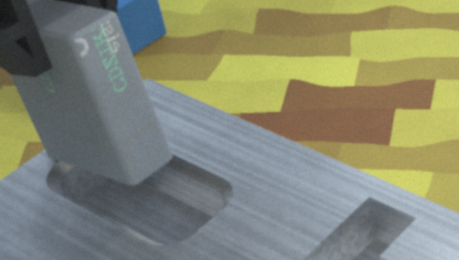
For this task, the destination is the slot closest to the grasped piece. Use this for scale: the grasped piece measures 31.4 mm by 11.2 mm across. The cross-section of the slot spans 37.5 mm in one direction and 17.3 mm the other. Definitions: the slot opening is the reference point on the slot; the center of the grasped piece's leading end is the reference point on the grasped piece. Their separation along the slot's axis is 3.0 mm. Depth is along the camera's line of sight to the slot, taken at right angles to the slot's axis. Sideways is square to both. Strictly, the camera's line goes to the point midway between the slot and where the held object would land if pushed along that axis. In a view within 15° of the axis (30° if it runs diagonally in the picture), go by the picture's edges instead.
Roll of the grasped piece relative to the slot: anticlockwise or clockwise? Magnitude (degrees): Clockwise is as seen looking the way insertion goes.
1° clockwise
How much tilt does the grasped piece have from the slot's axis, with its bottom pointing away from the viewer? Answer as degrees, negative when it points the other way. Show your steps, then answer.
If it were straight, the grasped piece would be seen about 53° from end-on
It's seen about 63° from end-on
Its upper end leans 63 - 53 = 10° away from the viewer, so its bottom points toward the viewer
=> -10
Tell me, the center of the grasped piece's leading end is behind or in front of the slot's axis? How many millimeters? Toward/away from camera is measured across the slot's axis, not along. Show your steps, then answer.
Bottom at [109, 158], slot at [138, 184]
Gap along the axis ≈ 3.0 mm
Pushed straight in, it lands at [113, 169]
Its miss has a component of 22.1 px away from the viewer
Scale that way ≈ 2.96 px/mm
Offset = 22.1 / 2.96 = 7.5 mm
=> 7.5 mm behind
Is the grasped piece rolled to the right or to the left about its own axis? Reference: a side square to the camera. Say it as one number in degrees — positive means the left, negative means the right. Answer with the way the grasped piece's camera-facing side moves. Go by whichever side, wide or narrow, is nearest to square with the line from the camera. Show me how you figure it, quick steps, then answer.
Across its bottom, its midline runs from [91, 171] to [127, 146]
Square to the camera, that would run from [87, 167] to [132, 149]
So it's rolled about 27° to the right
=> -27
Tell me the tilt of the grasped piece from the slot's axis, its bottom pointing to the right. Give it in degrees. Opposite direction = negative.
4
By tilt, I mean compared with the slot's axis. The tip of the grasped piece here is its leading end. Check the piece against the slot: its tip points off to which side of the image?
Right
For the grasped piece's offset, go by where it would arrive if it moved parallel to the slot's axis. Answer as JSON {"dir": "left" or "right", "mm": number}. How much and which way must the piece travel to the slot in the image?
{"dir": "right", "mm": 3.7}
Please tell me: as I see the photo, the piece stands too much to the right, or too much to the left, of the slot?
Too much to the left
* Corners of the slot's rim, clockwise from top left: [46, 178], [109, 132], [233, 191], [170, 244]
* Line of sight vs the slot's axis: 51°
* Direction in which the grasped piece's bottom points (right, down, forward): [0.20, 0.85, 0.49]
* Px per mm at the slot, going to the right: 5.1
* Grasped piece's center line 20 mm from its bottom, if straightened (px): [84, 81]
